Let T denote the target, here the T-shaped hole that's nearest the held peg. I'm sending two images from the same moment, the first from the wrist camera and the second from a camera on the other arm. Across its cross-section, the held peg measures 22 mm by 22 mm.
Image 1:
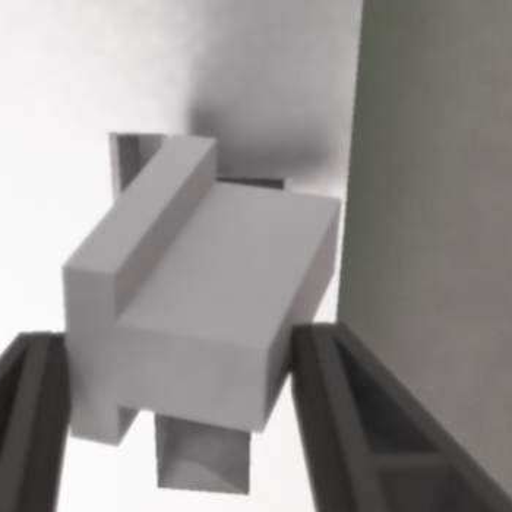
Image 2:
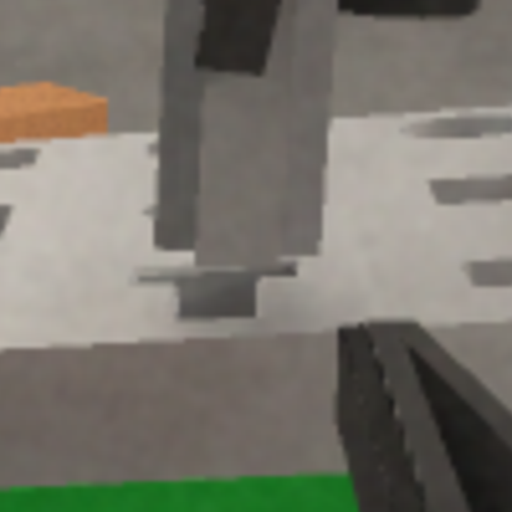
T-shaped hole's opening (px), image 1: (200, 214)
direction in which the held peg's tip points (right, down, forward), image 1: [0.35, -0.53, 0.77]
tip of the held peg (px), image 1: (253, 223)
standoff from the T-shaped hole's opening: 0.007 m
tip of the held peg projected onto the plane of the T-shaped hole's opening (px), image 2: (239, 306)
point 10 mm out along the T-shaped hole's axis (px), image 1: (192, 255)
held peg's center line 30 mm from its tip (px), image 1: (182, 341)
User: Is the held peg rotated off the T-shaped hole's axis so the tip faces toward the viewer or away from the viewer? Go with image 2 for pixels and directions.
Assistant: toward
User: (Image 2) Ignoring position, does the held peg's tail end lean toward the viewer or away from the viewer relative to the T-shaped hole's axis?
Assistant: away
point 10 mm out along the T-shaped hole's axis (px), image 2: (211, 218)
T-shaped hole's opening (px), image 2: (215, 289)
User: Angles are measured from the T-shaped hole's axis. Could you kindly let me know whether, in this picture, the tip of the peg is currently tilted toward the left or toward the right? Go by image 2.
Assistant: The tip is tilted toward the left.
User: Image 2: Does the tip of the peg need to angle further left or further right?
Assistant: Further right
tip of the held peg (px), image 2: (236, 257)
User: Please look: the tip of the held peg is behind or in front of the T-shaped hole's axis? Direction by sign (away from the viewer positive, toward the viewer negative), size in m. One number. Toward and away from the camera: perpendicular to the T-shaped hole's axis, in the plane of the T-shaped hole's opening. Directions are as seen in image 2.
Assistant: -0.008
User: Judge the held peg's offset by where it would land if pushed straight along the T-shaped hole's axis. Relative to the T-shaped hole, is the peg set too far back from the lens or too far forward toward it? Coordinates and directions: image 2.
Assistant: Too far forward toward the lens, 8 mm.
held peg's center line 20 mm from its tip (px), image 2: (245, 101)
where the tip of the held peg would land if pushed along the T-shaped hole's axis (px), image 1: (257, 196)
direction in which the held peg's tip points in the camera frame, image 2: [-0.03, 0.98, 0.20]
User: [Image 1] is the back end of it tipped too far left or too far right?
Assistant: left
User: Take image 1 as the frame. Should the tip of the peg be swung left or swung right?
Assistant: It should be swung left.
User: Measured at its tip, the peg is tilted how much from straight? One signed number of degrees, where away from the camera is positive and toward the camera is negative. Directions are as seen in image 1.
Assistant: +5°
